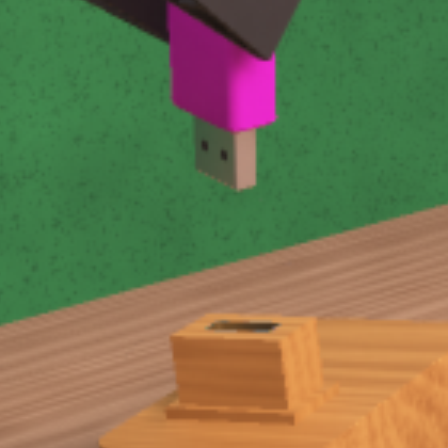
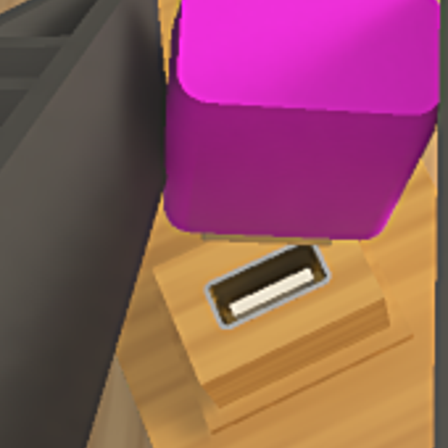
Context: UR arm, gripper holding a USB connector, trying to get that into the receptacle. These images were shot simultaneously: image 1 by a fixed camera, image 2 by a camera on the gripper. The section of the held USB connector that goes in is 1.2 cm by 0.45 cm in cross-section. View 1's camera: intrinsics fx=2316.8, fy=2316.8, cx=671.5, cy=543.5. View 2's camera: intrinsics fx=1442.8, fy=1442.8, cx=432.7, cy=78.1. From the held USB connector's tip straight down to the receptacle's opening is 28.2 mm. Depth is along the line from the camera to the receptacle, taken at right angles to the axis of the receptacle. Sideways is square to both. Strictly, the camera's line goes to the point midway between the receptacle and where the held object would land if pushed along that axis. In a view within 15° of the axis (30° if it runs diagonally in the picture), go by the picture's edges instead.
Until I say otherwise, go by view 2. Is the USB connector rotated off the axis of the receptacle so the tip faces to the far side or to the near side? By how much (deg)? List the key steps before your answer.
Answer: Tip at [267, 220]
30 mm back along its center line: [297, 105]
If it were straight, that would be at [215, 92]
The difference has a component of 40.3 px to the near side
At about 12.36 px/mm, that's 40.3 / 12.36 = 3.3 mm
Its tail end leans asin(3.3 / 30) = 6° that way, so its tip points to the far side
Answer: far side, 6 degrees
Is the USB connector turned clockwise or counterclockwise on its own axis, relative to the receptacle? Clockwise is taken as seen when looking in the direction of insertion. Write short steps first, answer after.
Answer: Across its tip, its midline runs from [202, 217] to [332, 223]
Matched to the receptacle, that would run from [207, 245] to [326, 197]
So it's rolled about 26° clockwise
Answer: clockwise
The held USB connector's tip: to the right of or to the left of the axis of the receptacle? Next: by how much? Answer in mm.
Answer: right, 2.5 mm
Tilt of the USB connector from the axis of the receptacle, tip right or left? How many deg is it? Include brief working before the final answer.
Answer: Tip at [267, 220]
30 mm back along its center line: [297, 105]
If it were straight, that would be at [215, 92]
The difference has a component of 69.6 px right
At about 13.64 px/mm, that's 69.6 / 13.64 = 5.1 mm
Its tail end leans asin(5.1 / 30) = 10° that way, so its tip points left
Answer: left, 10 degrees
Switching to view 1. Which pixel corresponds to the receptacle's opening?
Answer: [243, 326]
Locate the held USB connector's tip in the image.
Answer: [225, 178]
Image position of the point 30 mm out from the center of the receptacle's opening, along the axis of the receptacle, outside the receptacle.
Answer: [221, 163]
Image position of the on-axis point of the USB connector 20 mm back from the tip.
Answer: [222, 68]
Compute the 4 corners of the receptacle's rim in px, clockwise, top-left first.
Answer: [205, 329], [219, 321], [280, 323], [267, 331]
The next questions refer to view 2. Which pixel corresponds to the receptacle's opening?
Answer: [267, 282]
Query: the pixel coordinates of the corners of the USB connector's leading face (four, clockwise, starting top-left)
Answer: [203, 194], [332, 200], [331, 247], [200, 241]
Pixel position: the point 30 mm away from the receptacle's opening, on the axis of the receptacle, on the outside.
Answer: [226, 193]
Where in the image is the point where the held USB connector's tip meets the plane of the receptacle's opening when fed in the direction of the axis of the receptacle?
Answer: [300, 300]
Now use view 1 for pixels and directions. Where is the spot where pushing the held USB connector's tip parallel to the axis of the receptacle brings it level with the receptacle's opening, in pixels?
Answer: [246, 332]
